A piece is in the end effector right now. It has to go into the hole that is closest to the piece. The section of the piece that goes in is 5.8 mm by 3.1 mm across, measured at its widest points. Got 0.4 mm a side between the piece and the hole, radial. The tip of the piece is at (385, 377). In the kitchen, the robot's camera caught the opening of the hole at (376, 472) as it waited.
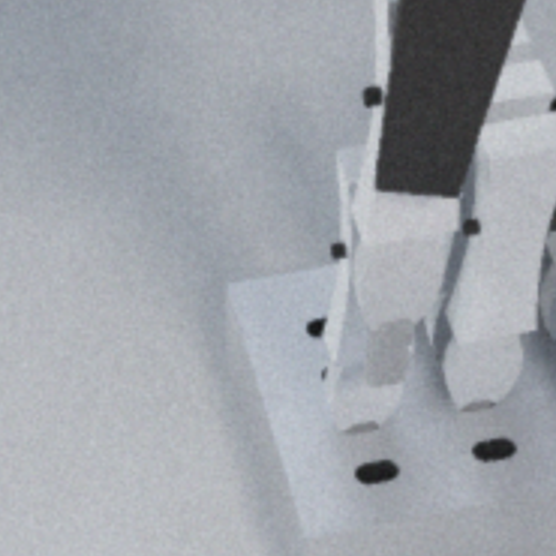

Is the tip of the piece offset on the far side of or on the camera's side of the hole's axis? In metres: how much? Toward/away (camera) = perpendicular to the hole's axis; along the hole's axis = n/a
camera's side, 0.0026 m
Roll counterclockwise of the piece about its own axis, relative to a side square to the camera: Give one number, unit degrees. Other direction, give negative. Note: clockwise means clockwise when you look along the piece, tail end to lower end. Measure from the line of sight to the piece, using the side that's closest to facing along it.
21
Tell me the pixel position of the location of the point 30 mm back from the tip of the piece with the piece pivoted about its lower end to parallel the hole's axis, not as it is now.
(406, 204)
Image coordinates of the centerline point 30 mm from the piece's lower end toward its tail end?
(406, 204)
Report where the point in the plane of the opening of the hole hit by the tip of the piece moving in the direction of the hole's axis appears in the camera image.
(371, 486)
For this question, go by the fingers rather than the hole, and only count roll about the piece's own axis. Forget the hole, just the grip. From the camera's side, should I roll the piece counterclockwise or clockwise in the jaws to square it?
clockwise
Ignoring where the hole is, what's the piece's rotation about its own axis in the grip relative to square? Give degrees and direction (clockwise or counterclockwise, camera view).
18° counterclockwise
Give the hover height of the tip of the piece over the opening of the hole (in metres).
0.0234 m
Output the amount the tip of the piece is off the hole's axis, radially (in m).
0.0026 m
